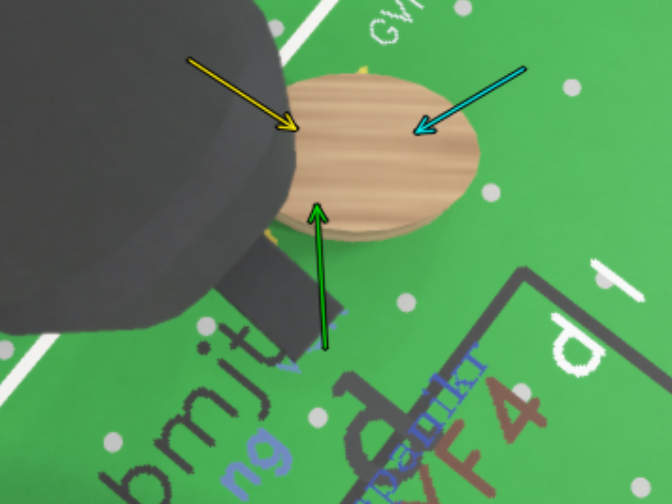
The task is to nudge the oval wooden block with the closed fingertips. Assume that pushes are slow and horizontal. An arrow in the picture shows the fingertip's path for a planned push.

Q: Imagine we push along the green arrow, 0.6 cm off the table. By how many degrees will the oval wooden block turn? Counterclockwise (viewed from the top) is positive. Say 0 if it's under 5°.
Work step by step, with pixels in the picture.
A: The push goes from (325, 348) to (316, 206).
In the picture, it goes mostly up.
The center of mass is at (355, 161). Projected to the push's height, it's at (354, 167).
The push's line passes left of the center of mass.
Pushing up, left of the center of mass, turns it clockwise.
Answer: -30
